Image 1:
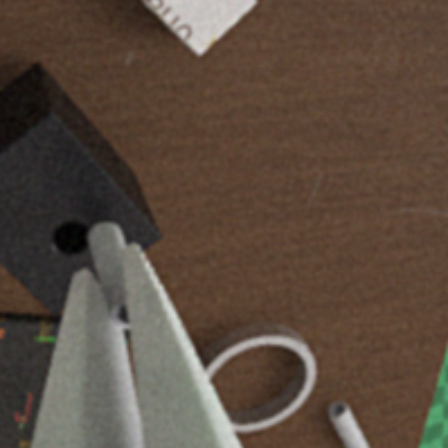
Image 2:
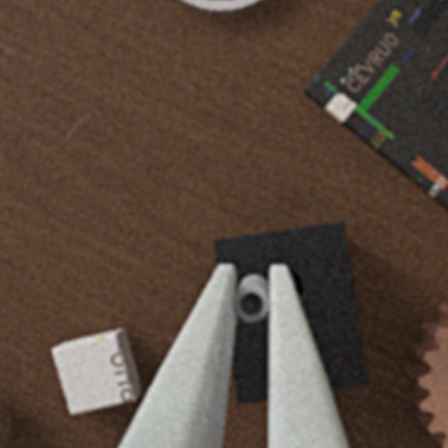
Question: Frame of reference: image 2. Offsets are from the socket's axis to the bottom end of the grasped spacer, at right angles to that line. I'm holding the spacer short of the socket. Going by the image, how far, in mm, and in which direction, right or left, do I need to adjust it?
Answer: 8 mm, right
